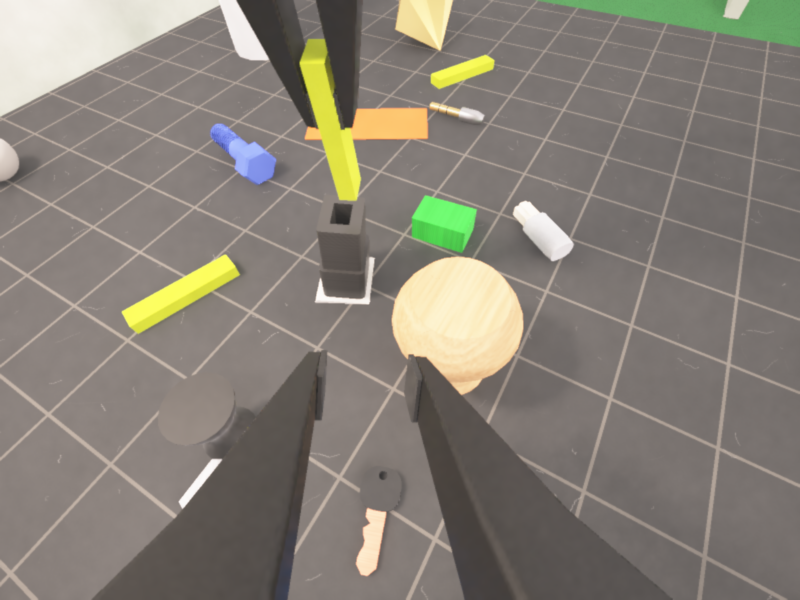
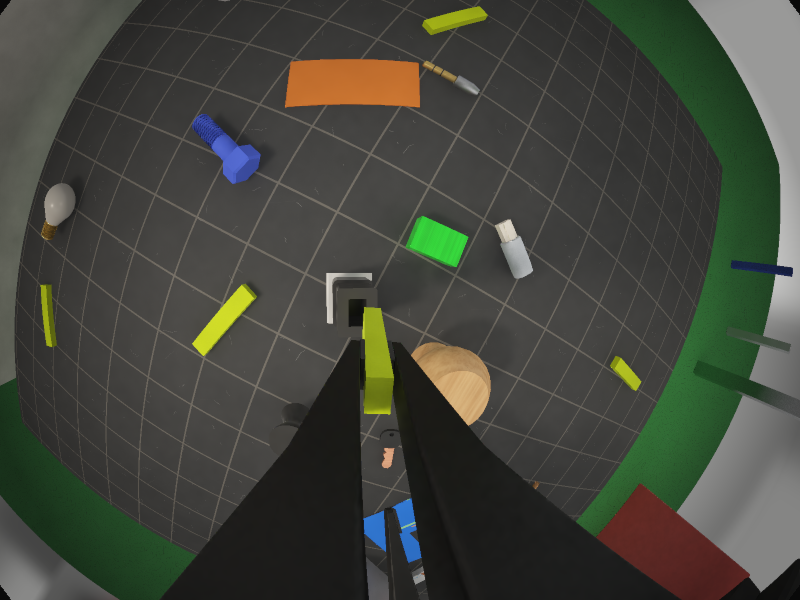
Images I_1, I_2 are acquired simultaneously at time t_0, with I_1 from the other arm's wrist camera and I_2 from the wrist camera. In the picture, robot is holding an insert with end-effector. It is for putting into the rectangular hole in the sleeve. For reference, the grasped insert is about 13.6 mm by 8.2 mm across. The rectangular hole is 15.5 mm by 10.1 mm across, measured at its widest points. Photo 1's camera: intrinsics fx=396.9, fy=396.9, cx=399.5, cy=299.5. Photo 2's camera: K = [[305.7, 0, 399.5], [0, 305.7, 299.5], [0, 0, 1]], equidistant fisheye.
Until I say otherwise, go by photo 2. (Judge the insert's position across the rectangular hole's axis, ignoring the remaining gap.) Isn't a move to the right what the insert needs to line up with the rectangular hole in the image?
No

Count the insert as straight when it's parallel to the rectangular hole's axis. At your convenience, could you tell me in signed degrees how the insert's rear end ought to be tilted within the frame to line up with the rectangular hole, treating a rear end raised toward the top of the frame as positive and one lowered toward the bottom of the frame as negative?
+8°

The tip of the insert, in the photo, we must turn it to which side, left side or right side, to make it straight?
left

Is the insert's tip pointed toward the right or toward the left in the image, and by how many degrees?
Toward the right, 7°

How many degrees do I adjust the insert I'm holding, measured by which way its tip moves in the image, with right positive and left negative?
-7°
